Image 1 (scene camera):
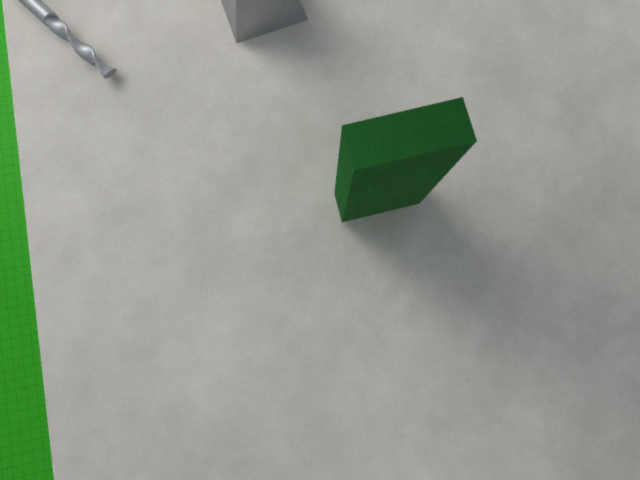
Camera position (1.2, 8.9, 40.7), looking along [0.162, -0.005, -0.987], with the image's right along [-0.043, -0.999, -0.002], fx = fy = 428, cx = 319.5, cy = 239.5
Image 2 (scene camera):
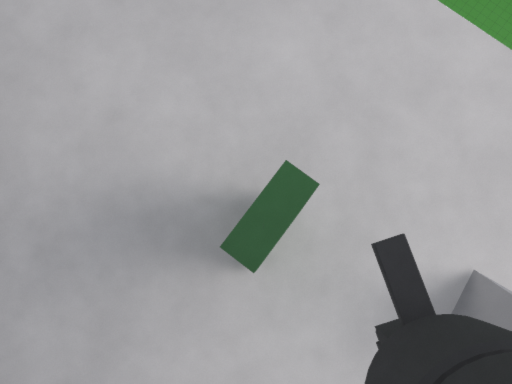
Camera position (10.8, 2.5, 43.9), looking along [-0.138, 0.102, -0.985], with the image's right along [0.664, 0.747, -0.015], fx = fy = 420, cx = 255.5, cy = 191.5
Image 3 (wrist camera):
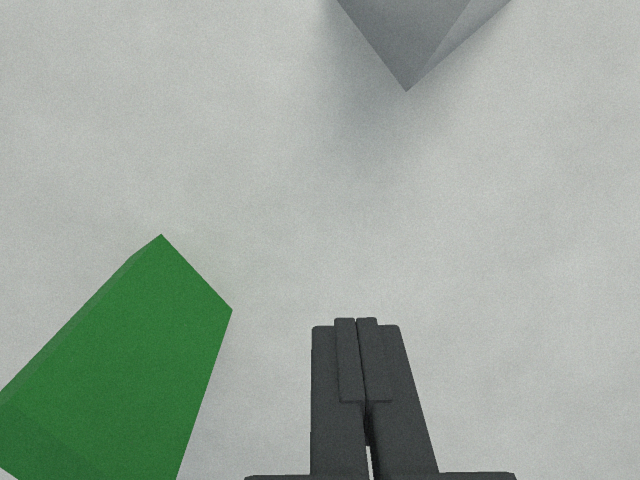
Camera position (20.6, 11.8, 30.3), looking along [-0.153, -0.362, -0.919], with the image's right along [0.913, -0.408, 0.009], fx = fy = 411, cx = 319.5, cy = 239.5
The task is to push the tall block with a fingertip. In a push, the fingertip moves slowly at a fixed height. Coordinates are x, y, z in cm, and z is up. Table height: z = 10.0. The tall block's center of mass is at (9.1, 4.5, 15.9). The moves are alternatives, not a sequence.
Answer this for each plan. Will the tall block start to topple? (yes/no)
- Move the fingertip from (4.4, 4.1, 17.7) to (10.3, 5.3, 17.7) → yes
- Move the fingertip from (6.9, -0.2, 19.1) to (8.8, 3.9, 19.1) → yes
